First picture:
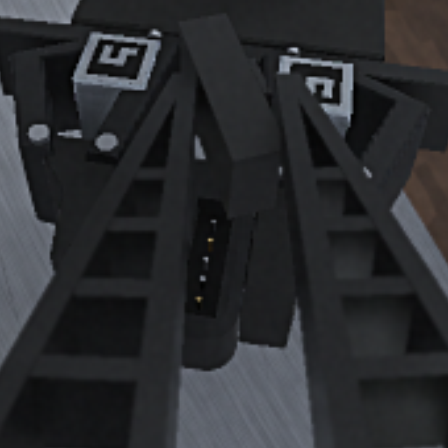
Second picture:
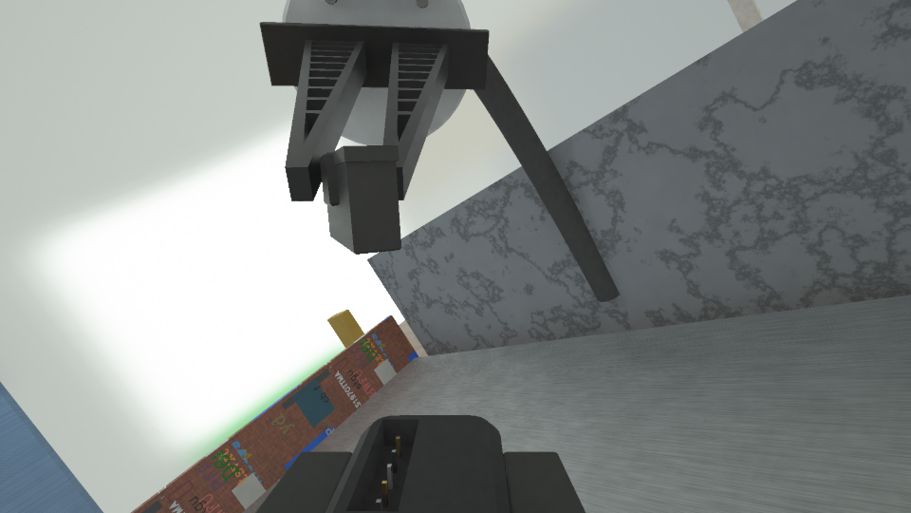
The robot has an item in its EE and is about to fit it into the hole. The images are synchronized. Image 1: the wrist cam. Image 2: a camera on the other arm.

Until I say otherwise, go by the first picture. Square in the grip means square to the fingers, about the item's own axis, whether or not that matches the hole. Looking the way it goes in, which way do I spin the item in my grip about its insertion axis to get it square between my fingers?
Clockwise

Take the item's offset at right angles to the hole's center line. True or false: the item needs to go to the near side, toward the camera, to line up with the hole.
False

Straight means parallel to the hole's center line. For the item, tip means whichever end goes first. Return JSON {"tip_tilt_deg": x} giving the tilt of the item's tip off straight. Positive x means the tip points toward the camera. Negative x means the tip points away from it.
{"tip_tilt_deg": 2}

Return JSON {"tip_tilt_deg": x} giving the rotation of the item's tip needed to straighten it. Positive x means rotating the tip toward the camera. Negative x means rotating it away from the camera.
{"tip_tilt_deg": -2}

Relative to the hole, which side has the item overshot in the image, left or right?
Right

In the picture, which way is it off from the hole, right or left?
right

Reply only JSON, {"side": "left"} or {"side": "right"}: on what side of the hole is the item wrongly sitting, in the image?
{"side": "right"}

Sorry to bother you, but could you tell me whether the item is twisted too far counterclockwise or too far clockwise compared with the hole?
Counterclockwise
